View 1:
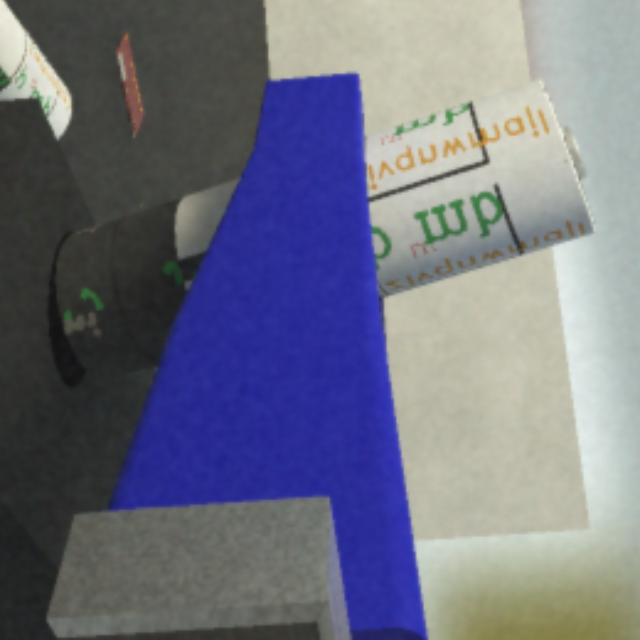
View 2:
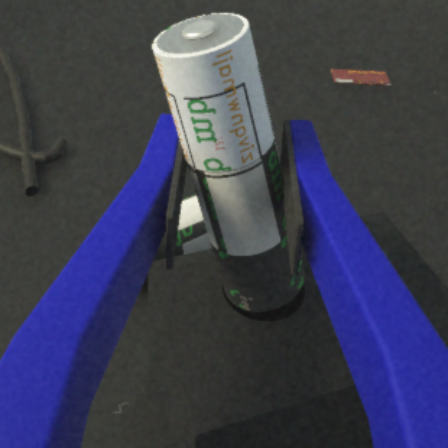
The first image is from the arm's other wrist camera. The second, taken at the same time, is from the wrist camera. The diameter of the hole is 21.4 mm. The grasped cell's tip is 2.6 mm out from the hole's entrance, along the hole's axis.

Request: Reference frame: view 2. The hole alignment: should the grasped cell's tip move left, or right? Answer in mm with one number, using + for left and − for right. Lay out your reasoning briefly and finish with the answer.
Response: Tip at (264, 278), hole at (263, 286)
Gap along the axis ≈ 2.6 mm
Pushed straight in, it lands at (263, 286)
Its miss has a component of 0.1 px right
Scale that way ≈ 3.9 px/mm
Offset = 0.1 / 3.9 = 0.0 mm
So: 0.0

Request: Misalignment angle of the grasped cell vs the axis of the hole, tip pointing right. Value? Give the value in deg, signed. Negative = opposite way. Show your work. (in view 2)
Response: Tip at (264, 278)
50 mm back along its center line: (221, 112)
If it were straight, that would be at (279, 109)
The difference has a component of 57.5 px left
At about 4.48 px/mm, that's 57.5 / 4.48 = 12.8 mm
Its tail end leans asin(12.8 / 50) = 15° that way, so its tip points right
So: +15

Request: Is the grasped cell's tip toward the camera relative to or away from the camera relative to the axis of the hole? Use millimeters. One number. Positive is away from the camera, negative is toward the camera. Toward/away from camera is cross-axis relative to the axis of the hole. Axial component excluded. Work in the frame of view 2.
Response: 0.0
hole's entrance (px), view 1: (73, 307)
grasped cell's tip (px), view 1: (91, 306)
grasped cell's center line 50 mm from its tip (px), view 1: (425, 199)
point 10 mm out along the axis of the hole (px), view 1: (142, 301)
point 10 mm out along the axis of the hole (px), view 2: (266, 256)
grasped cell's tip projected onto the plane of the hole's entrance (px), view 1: (73, 307)

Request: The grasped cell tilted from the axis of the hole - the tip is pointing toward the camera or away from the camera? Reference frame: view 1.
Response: away

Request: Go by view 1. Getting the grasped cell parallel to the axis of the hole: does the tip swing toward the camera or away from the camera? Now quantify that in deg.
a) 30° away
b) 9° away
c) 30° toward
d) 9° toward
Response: d
